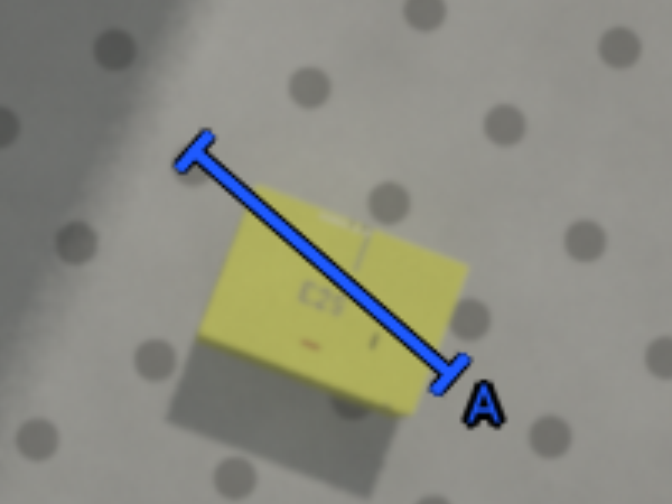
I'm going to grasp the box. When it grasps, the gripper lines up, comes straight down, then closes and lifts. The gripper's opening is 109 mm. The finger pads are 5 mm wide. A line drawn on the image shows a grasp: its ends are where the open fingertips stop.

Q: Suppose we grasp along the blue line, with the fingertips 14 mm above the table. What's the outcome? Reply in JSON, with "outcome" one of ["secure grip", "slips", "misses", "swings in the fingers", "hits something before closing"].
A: {"outcome": "secure grip"}
